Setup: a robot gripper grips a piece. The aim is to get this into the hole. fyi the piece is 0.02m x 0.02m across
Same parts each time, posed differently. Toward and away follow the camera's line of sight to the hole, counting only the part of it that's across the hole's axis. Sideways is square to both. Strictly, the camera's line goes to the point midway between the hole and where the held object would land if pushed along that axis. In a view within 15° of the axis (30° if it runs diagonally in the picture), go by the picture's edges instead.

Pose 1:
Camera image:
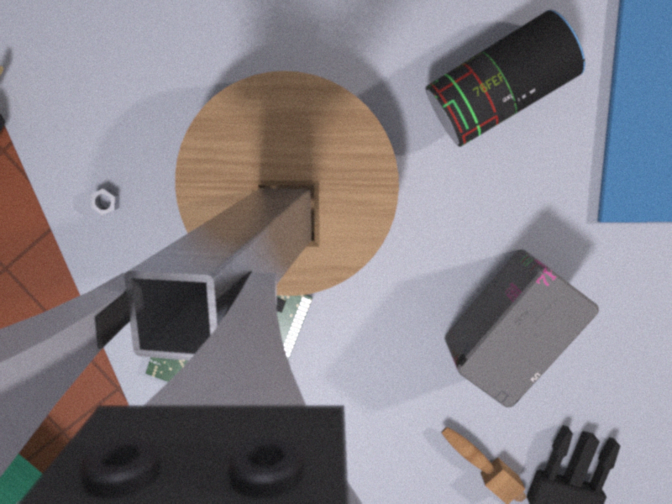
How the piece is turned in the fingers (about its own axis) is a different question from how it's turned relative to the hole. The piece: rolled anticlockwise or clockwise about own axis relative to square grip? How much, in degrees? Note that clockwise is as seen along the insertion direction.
0°
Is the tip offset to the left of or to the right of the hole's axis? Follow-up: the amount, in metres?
left, 0.0002 m
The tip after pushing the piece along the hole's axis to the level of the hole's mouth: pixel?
(285, 214)

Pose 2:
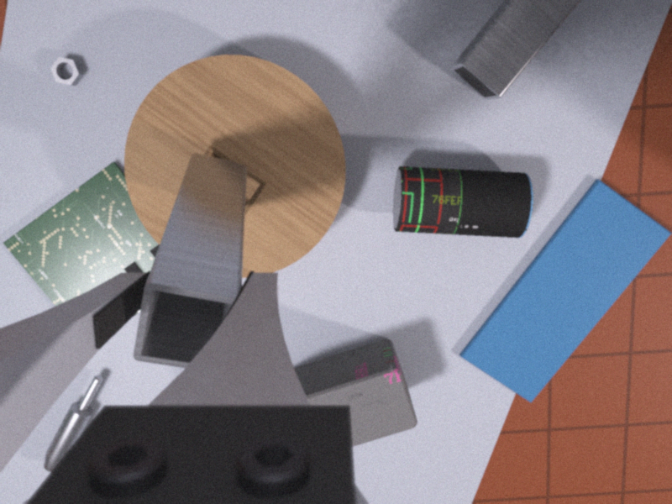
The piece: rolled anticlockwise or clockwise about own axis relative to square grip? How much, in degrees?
clockwise, 16°
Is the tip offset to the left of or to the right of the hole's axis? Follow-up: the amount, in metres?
left, 0.0005 m
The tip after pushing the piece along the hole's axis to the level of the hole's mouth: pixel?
(219, 182)

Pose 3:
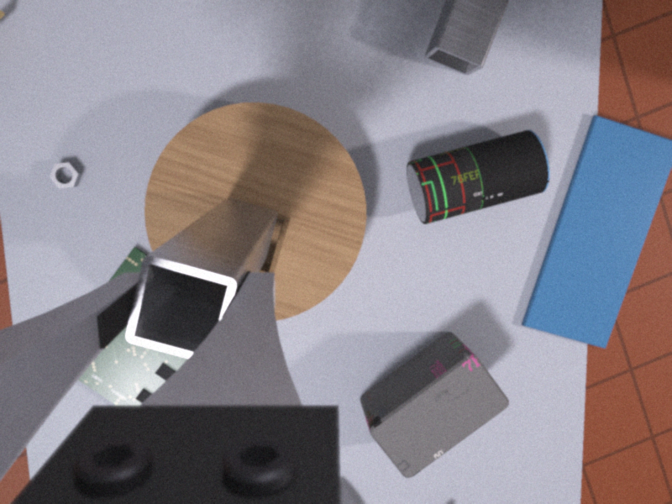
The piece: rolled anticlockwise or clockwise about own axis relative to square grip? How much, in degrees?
clockwise, 16°
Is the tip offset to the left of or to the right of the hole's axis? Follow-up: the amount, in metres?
left, 0.0010 m
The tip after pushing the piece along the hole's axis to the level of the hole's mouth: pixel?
(246, 228)

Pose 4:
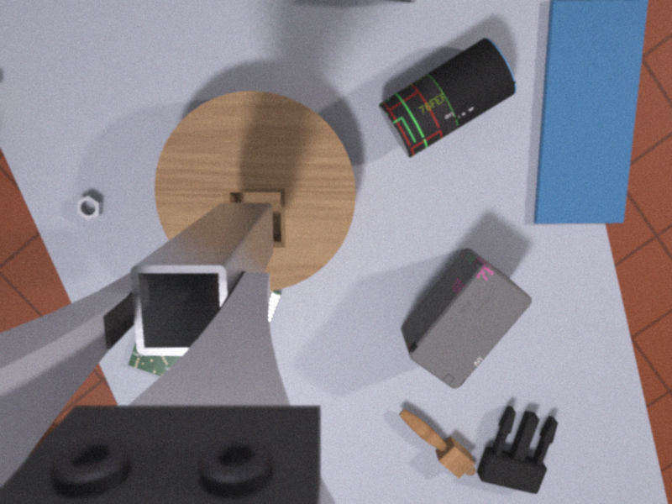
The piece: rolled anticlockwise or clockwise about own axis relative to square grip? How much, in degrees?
0°
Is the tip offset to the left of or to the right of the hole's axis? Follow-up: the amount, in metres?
0.0000 m
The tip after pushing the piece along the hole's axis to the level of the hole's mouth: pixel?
(255, 218)

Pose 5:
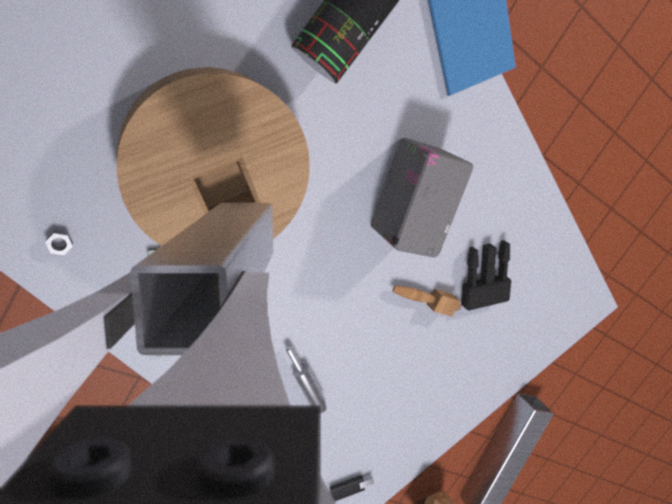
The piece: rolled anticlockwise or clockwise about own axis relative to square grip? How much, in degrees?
0°
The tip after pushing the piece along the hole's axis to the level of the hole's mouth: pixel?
(226, 192)

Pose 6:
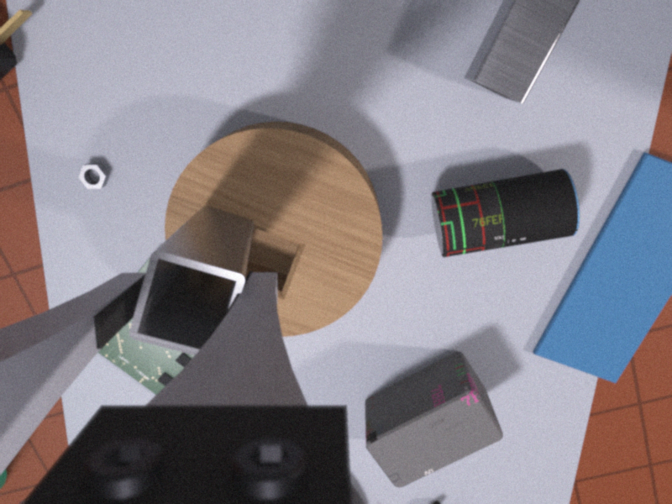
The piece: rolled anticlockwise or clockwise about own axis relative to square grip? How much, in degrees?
clockwise, 18°
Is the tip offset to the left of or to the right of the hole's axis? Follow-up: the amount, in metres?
left, 0.0183 m
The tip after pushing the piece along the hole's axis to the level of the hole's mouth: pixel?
(223, 234)

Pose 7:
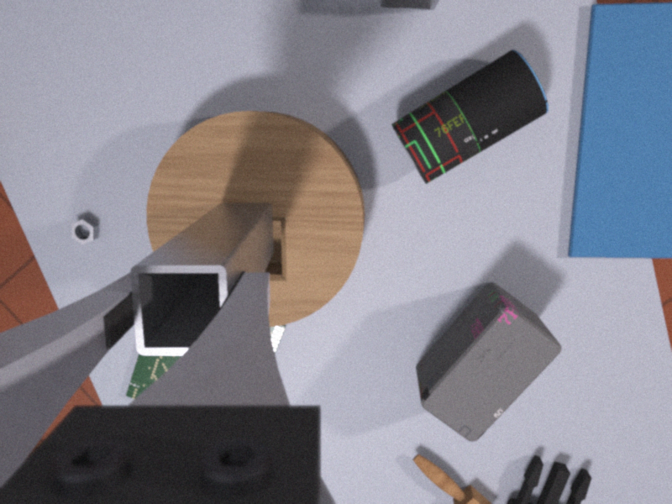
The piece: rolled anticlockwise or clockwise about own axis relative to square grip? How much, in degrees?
0°
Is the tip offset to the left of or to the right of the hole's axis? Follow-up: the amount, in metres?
left, 0.0018 m
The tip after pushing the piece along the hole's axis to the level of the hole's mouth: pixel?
(247, 227)

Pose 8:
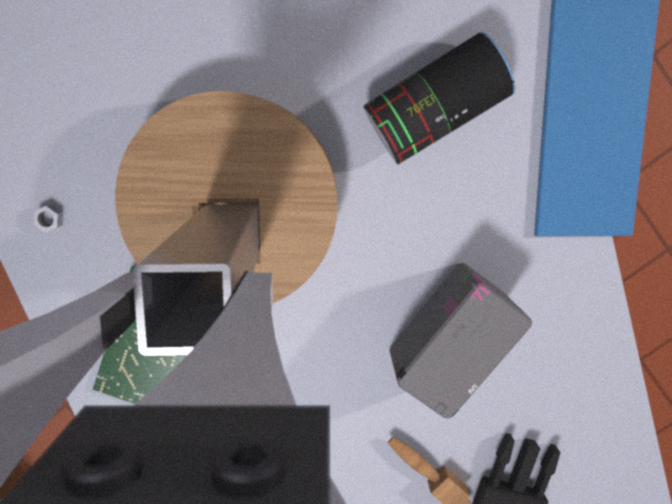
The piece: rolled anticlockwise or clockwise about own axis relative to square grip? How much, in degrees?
0°
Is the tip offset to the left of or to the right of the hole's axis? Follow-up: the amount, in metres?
right, 0.0022 m
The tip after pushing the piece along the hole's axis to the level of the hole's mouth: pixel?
(232, 230)
